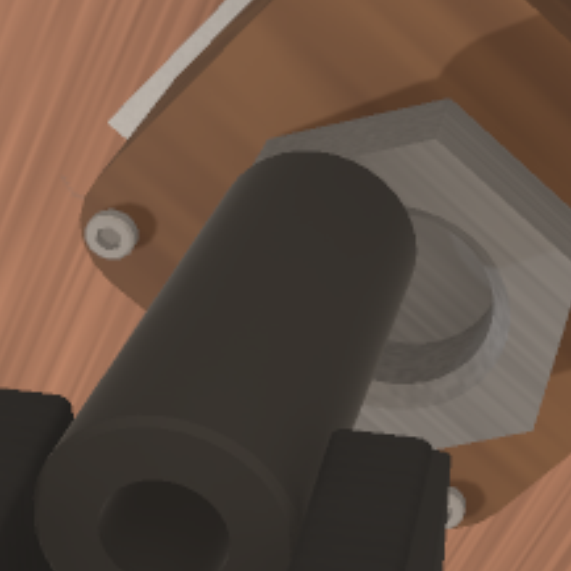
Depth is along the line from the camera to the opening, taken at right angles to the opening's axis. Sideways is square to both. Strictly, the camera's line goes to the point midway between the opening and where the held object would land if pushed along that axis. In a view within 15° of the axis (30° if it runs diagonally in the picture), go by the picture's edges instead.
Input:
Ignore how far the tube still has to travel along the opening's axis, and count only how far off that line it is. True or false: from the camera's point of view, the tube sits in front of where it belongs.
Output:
True
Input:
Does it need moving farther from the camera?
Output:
Yes.
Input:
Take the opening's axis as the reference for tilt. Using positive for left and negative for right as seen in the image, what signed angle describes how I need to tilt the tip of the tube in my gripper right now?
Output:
1.6°
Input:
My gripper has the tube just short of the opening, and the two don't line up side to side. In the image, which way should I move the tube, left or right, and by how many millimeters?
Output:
Right, 10 mm
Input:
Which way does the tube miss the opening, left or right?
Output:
left
